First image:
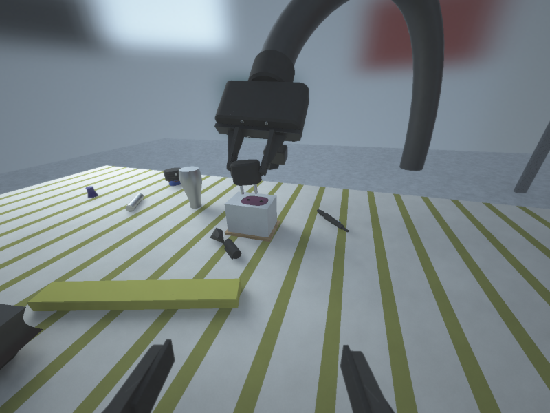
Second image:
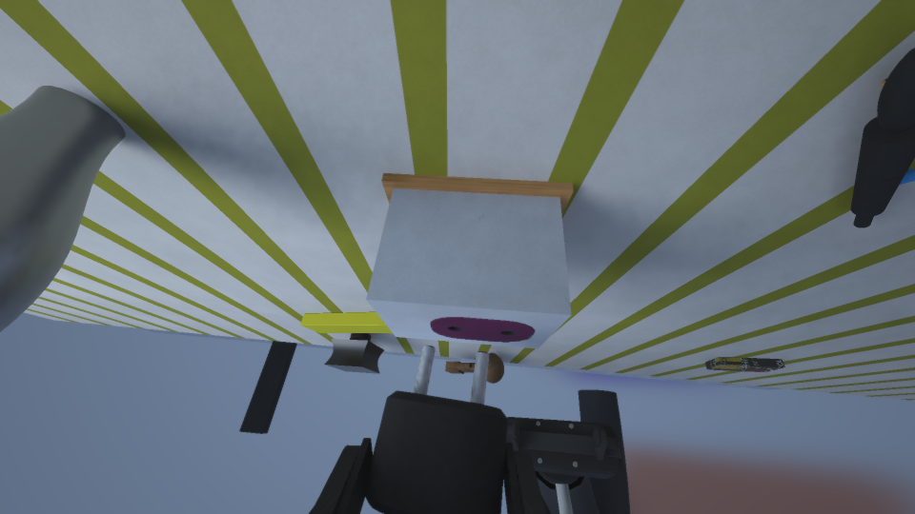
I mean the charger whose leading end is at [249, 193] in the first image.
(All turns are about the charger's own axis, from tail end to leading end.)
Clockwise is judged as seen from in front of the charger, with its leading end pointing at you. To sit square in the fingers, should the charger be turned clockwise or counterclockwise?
counterclockwise
